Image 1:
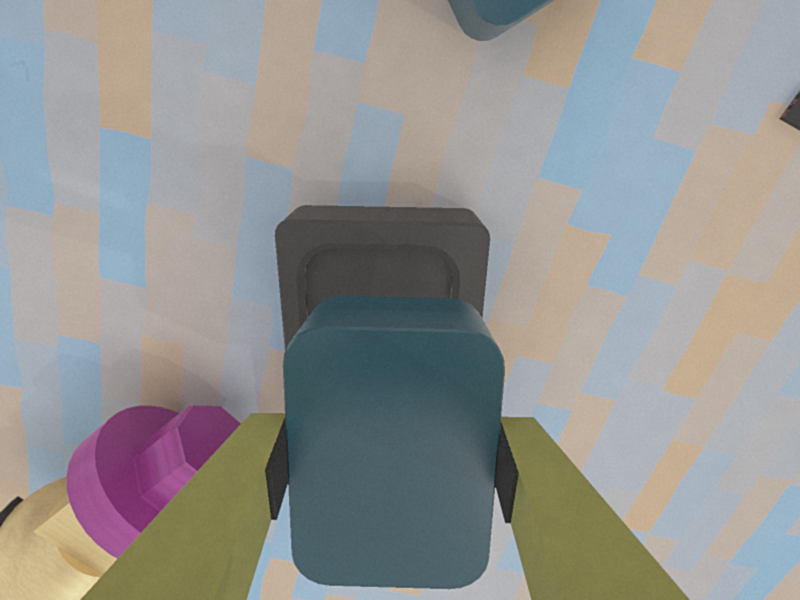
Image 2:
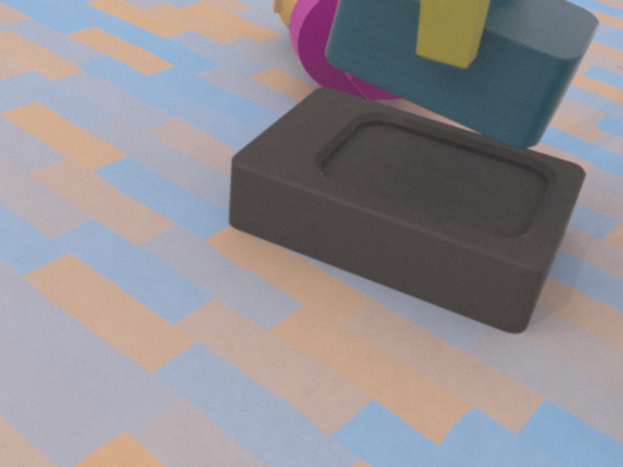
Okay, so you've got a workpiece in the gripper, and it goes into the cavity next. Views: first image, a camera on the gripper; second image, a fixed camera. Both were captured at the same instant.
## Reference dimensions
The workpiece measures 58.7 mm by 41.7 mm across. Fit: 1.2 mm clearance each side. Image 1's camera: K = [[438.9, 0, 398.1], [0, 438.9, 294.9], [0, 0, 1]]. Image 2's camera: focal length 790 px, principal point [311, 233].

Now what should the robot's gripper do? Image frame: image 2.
Swing the workpiece's rear end 8.1° left, pivoting on its leading end. Shift the workpiece 3 mm right and 5 mm away from the camera. Then slide it straight in.
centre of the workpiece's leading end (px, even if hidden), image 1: [394, 409]
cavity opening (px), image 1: [378, 345]
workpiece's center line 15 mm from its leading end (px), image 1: [392, 443]
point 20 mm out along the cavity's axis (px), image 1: [375, 380]
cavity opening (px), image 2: [437, 168]
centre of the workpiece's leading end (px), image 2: [445, 78]
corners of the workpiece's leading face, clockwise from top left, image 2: [316, 59], [376, 16], [563, 96], [529, 155]
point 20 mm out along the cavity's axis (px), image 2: [451, 106]
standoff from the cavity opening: 30 mm
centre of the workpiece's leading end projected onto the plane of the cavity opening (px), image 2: [424, 174]
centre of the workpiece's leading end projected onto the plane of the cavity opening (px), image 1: [395, 351]
